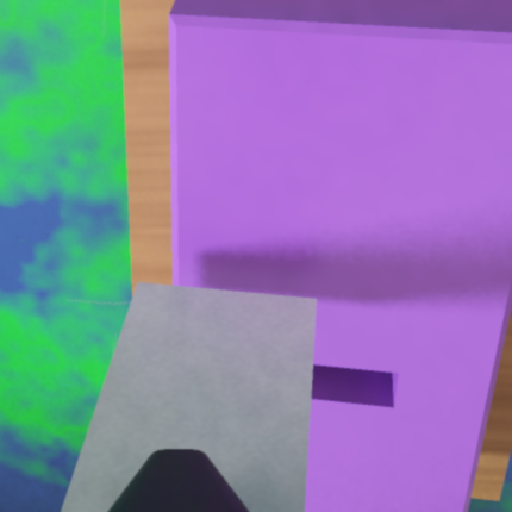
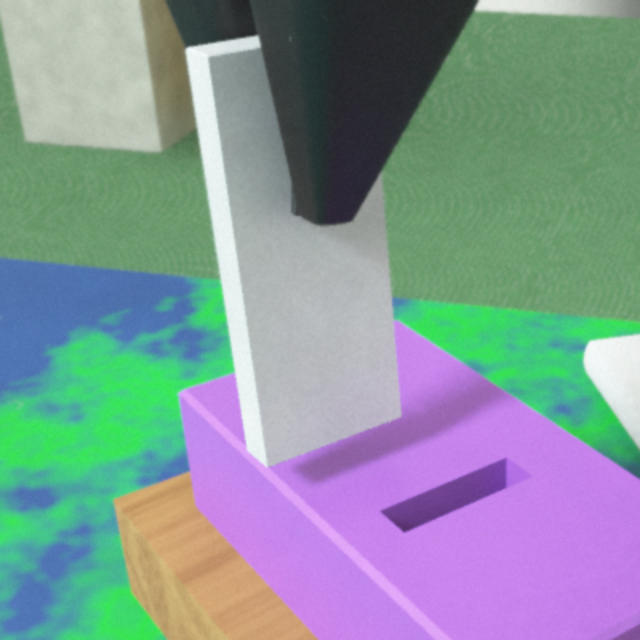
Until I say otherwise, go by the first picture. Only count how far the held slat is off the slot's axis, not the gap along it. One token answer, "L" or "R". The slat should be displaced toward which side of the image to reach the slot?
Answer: R
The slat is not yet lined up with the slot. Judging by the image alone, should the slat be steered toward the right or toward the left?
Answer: Toward the right
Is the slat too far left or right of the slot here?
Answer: left
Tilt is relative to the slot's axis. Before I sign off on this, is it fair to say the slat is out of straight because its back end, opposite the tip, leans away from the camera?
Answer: No
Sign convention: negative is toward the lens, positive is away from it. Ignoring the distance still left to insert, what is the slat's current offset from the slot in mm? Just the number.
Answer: -16.9
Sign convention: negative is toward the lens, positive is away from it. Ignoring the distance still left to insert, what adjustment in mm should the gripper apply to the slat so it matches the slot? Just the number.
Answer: 16.9
